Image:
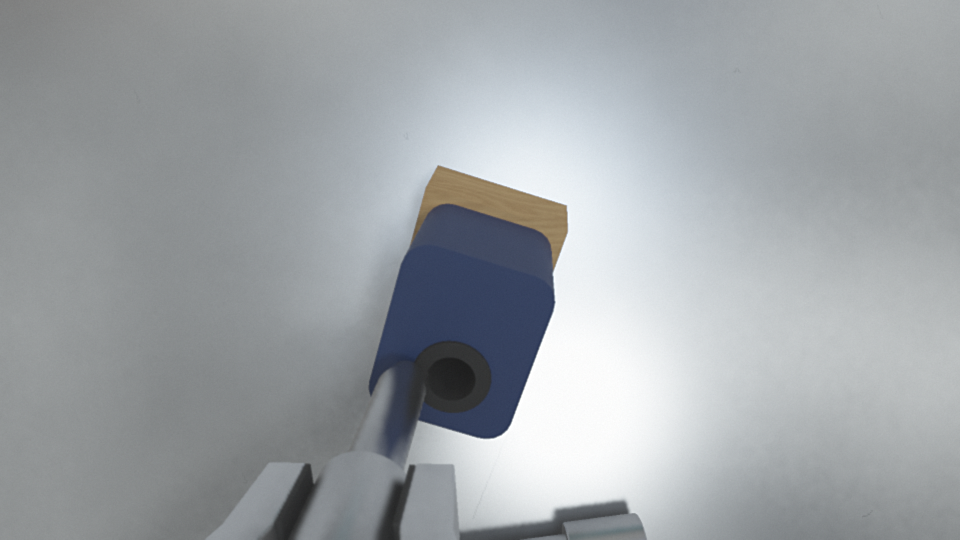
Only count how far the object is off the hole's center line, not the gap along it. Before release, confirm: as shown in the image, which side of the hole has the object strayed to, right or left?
Left
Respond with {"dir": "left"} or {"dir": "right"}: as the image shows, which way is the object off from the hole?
{"dir": "left"}
